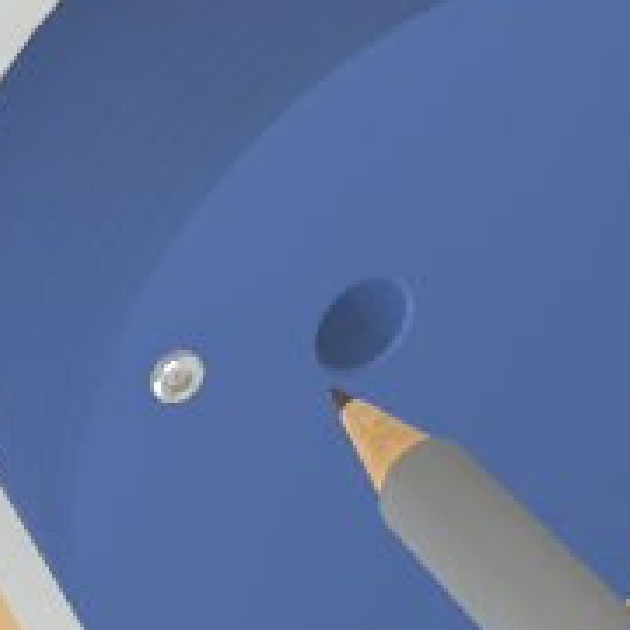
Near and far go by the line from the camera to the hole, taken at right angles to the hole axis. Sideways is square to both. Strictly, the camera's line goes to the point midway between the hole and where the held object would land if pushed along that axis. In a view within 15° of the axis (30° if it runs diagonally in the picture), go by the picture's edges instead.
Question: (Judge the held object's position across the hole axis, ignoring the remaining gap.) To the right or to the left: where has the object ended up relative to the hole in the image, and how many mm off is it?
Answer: To the left, 6.8 mm
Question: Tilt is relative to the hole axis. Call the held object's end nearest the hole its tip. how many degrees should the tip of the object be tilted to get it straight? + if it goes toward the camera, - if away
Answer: +9.8°
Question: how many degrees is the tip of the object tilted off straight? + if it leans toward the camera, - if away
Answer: -9.8°
